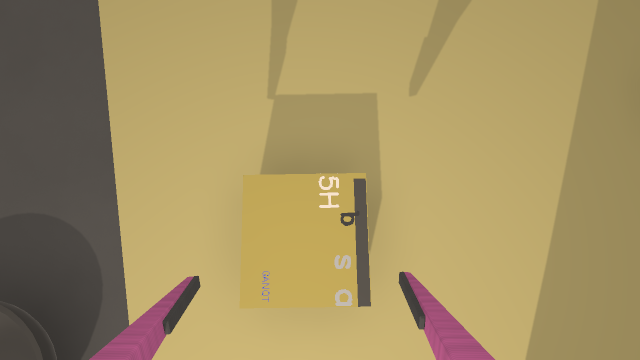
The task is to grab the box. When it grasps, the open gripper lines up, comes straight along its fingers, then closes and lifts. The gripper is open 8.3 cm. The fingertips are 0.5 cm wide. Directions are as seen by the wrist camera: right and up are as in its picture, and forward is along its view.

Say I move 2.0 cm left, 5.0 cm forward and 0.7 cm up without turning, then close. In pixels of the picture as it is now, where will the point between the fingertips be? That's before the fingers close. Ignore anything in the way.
[272, 238]

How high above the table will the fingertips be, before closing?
1.7 cm

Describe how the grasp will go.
A finger hits the box on the way in.
